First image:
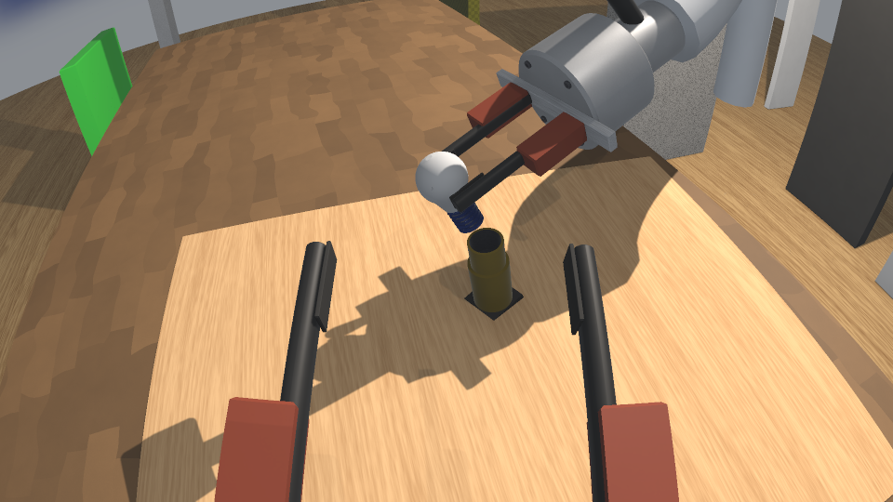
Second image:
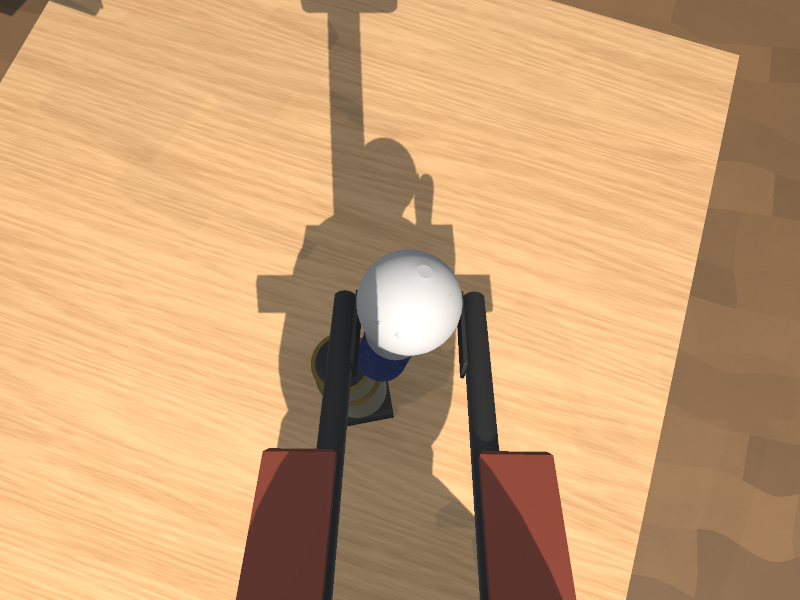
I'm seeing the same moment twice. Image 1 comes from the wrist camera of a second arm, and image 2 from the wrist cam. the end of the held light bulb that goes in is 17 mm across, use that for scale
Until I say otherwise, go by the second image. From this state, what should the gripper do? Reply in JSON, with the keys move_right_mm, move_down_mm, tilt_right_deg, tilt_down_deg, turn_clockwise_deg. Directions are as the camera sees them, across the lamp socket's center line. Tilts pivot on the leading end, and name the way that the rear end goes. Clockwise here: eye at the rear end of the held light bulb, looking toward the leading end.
{"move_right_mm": -13.4, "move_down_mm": -0.1, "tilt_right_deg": -16, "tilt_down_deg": 13, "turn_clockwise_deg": 0}
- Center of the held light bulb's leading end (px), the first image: x=471, y=223
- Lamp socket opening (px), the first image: x=485, y=240
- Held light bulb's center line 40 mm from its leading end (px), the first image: x=437, y=171
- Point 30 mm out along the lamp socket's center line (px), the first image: x=479, y=201
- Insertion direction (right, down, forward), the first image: [0.15, 0.67, 0.73]
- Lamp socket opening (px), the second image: x=341, y=361
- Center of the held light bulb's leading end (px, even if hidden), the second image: x=380, y=359
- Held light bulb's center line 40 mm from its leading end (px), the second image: x=414, y=292
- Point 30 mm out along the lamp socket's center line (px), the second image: x=326, y=337
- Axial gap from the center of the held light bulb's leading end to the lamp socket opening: 3.8 mm
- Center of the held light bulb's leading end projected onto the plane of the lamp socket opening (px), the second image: x=381, y=362
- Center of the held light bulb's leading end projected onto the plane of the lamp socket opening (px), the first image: x=472, y=228
